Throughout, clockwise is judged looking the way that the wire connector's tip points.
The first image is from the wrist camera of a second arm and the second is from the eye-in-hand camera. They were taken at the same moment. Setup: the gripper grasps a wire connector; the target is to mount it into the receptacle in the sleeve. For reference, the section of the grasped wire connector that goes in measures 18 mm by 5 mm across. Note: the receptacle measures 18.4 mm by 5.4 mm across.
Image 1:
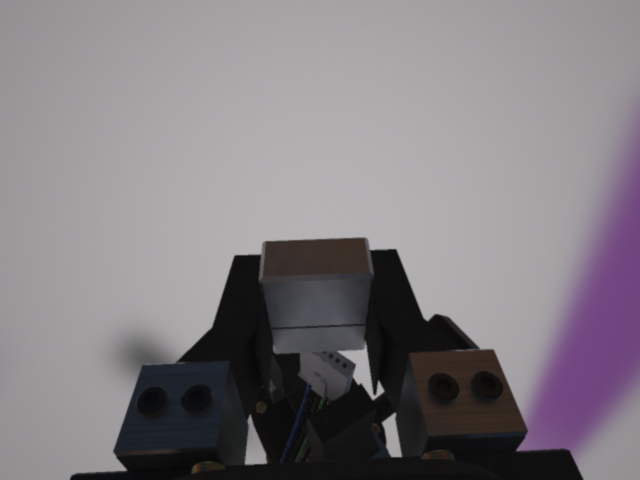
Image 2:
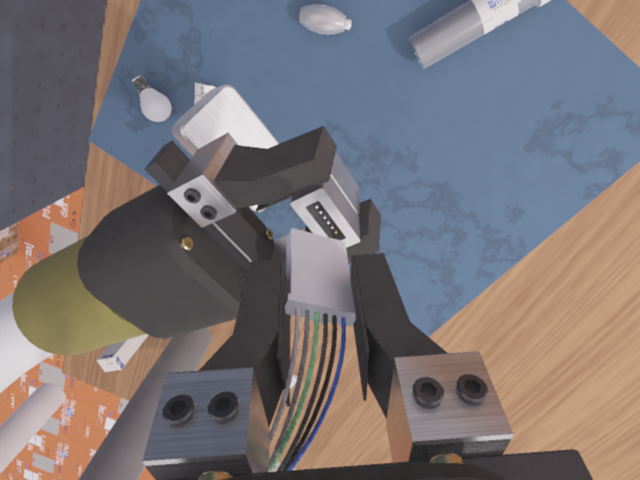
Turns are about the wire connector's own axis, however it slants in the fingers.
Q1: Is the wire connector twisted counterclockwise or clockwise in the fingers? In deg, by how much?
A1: clockwise, 23 degrees
